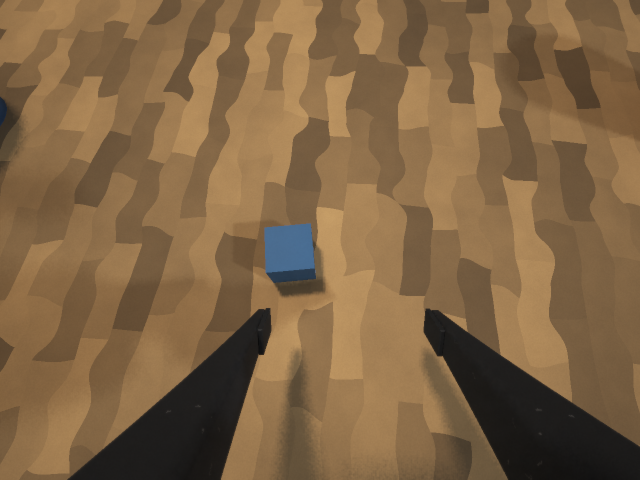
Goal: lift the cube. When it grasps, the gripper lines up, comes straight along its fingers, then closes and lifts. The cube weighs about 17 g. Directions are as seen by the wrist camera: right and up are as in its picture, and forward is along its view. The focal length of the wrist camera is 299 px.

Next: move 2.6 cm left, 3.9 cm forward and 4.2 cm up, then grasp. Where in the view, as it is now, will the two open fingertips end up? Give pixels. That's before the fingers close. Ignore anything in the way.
(236, 228) and (354, 228)

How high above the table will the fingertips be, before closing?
2.4 cm

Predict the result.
It's held firmly, and lifts cleanly.
